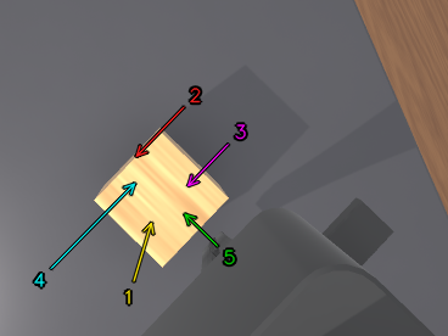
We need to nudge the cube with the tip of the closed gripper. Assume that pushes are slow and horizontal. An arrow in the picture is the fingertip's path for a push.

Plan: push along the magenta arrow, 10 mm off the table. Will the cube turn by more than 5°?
Yes.
